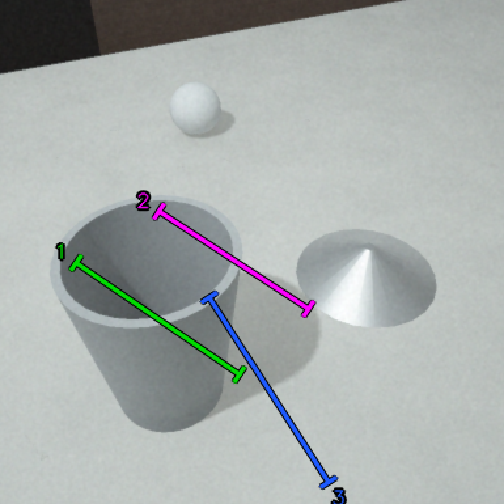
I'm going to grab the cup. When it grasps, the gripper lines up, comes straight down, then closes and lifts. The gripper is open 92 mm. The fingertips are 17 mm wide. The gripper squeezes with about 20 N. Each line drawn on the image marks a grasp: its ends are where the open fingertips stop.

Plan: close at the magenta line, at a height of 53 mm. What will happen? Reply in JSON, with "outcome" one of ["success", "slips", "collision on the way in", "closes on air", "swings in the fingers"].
{"outcome": "slips"}
